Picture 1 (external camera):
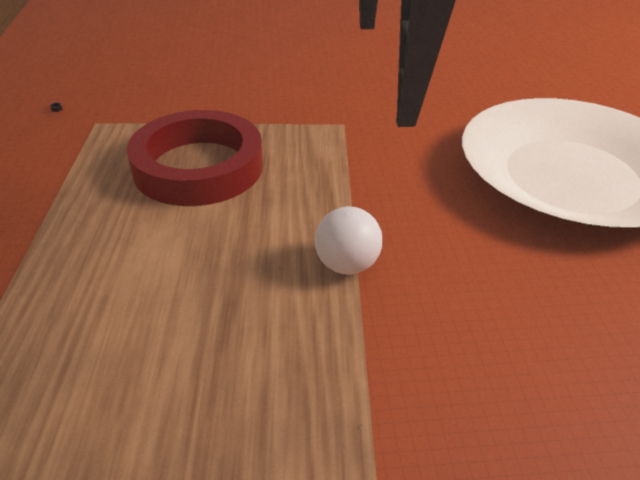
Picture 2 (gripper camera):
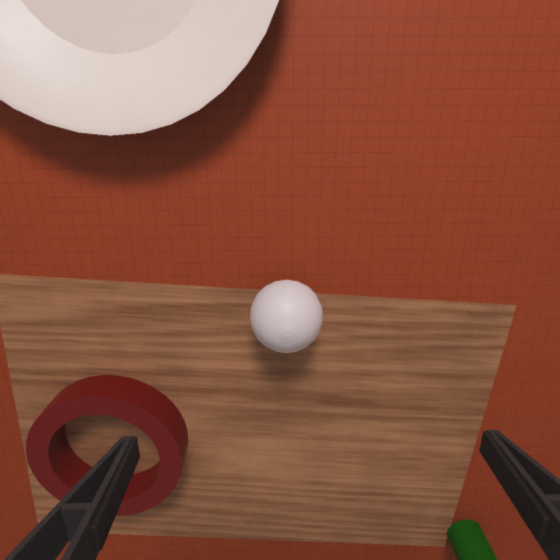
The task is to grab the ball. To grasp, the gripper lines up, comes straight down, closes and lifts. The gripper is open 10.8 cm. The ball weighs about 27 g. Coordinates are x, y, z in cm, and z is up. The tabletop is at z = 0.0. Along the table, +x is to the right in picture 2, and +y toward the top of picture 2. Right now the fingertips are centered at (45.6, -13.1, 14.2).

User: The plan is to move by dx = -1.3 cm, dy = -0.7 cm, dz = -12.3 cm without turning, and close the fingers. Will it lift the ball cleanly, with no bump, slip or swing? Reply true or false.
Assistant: true

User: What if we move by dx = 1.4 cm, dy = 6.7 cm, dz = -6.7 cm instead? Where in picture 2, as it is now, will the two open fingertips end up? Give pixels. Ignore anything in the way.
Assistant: (204, 197) and (464, 194)

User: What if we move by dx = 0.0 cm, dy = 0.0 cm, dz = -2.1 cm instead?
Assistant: (157, 404) and (453, 399)

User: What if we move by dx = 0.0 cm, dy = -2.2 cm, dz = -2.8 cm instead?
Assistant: (168, 436) and (437, 432)

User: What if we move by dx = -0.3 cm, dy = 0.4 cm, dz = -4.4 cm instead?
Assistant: (163, 359) and (423, 355)

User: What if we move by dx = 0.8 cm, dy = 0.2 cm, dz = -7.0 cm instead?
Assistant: (202, 335) and (428, 332)

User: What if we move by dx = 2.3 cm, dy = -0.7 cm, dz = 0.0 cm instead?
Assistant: (213, 462) and (547, 456)
